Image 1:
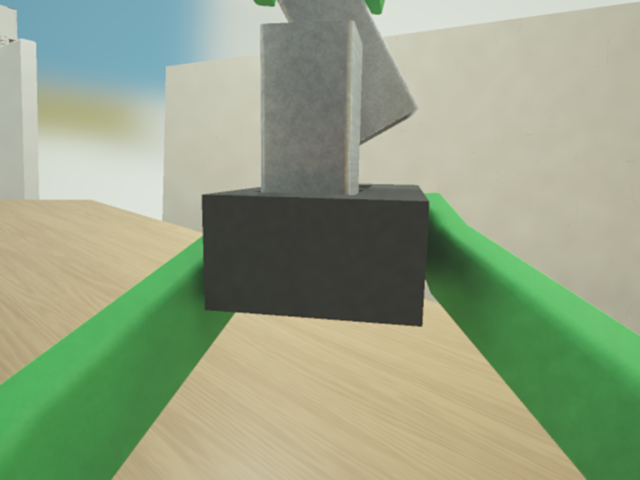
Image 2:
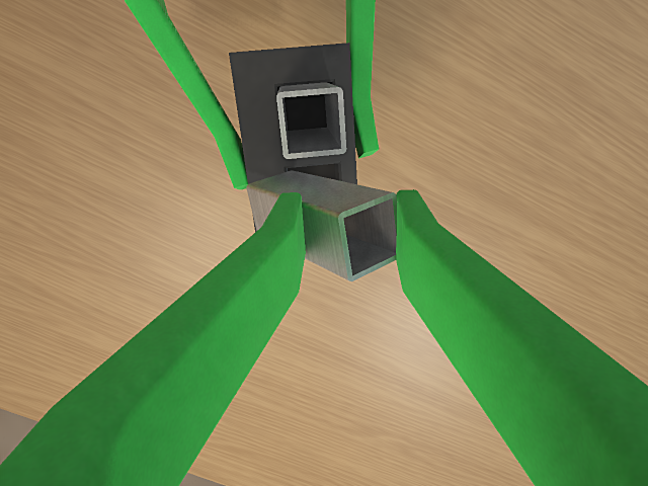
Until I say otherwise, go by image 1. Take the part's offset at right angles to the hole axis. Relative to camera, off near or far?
Near
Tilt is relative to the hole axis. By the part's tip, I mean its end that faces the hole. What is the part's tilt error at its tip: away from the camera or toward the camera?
The tip is off by 2° toward the camera.
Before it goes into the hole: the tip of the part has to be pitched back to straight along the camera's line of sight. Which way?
Away from the lens
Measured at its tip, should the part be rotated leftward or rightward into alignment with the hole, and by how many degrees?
Leftward, 30°
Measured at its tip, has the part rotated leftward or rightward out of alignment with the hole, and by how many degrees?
Rightward, 30°
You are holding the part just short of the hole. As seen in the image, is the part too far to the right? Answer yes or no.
Yes
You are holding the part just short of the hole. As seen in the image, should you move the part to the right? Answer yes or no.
No
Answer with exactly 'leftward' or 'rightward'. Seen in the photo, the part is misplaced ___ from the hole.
rightward
